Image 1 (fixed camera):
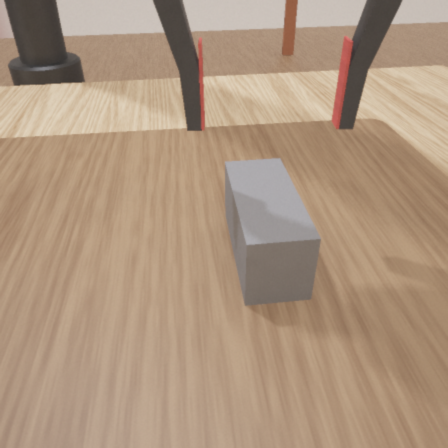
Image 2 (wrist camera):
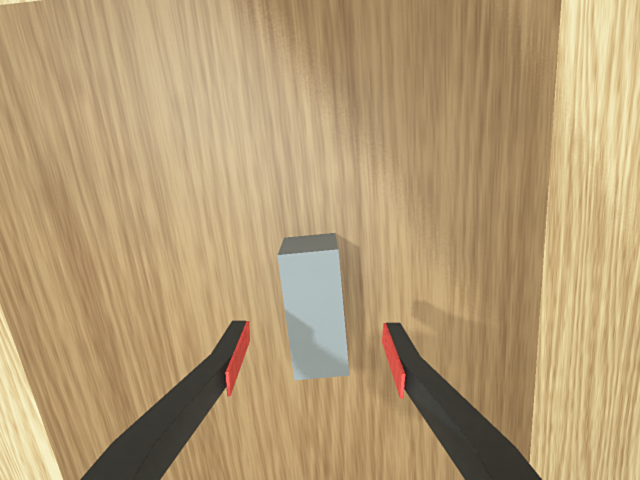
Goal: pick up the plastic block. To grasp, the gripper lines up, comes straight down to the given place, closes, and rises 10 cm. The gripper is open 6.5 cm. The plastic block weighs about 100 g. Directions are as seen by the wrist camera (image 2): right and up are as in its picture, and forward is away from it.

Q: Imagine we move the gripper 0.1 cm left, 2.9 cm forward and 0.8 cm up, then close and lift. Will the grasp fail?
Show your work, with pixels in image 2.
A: Open fingertips: (258, 303) and (372, 304)
Their height above the table: 4.4 cm
Way in: clear.
Between the pads: nothing. They close 0.4 cm short of it.
Answer: Yes.

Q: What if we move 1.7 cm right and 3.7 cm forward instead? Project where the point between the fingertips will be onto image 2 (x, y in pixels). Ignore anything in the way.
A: (345, 315)

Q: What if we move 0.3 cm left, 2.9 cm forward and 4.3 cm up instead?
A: (311, 243)

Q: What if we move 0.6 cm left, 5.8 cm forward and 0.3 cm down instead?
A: (308, 313)

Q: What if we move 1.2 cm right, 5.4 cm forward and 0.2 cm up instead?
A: (335, 307)

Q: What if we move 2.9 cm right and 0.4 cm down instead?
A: (375, 340)

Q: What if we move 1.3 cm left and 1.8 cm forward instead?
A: (293, 322)

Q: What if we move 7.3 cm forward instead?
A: (317, 304)

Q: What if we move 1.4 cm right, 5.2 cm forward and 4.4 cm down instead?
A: (339, 380)
